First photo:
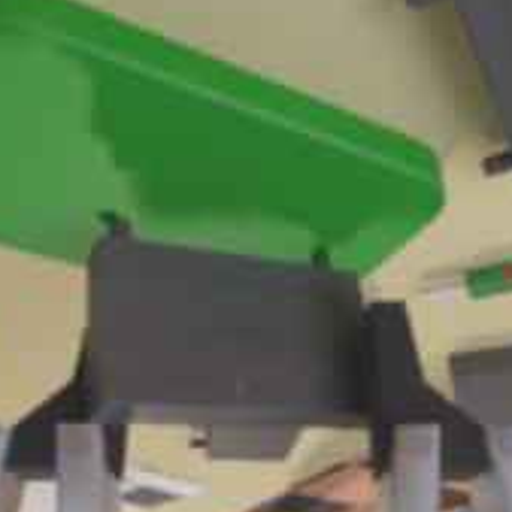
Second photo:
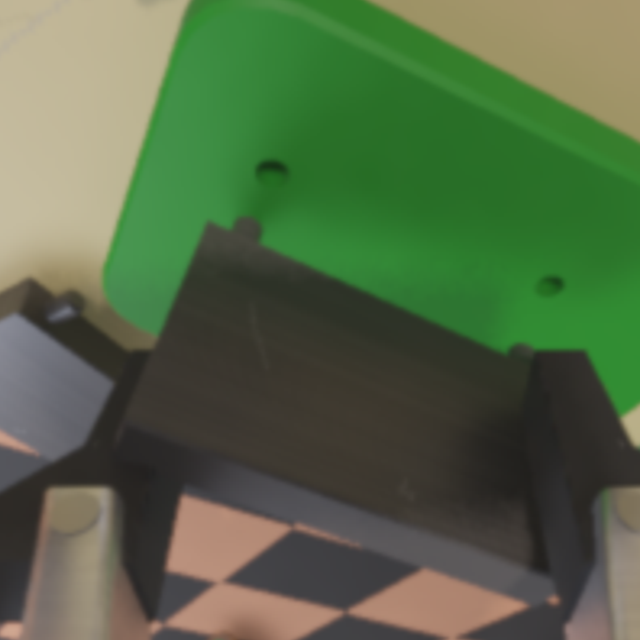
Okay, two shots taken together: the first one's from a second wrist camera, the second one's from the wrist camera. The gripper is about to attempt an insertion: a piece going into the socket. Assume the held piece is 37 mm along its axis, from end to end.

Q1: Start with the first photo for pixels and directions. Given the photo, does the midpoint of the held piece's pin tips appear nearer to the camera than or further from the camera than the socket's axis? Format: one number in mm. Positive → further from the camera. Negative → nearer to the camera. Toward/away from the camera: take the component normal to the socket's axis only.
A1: -7
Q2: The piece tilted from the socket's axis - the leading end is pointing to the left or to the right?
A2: left
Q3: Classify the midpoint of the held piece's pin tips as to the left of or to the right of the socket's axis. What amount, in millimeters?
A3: 3 mm right
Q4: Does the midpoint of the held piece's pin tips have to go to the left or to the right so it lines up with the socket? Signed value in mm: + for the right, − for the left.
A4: -3
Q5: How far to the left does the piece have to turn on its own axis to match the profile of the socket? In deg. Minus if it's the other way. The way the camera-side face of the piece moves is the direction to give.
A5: -2
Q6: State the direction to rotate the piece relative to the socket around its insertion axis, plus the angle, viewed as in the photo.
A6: clockwise, 2°
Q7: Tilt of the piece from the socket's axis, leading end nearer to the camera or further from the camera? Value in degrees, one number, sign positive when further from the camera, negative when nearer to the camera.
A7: -2
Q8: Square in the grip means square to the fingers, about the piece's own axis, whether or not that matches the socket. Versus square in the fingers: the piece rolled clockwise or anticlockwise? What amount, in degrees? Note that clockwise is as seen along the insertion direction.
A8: 25 degrees clockwise
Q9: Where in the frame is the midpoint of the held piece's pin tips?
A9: (226, 237)
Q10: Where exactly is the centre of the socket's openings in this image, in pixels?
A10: (209, 246)
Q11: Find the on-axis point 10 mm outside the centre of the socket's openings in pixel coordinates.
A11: (207, 287)
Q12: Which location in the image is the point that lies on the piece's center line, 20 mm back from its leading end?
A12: (239, 329)
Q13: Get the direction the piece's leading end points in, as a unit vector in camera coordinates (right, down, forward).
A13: [-0.14, -0.83, 0.53]
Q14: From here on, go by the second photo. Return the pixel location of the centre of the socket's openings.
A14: (421, 234)
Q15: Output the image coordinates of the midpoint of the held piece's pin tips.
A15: (392, 290)
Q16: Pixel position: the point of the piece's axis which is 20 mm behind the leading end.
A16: (373, 404)
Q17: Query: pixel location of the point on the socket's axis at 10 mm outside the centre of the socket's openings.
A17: (425, 289)
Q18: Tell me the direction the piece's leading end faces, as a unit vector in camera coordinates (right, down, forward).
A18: [0.14, -0.77, 0.62]
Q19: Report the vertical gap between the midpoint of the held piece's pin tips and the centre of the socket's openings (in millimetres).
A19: 3
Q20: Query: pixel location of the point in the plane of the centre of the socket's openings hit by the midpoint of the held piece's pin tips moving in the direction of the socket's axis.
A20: (391, 274)
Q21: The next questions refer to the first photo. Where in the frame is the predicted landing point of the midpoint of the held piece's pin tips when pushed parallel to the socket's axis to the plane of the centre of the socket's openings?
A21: (226, 224)
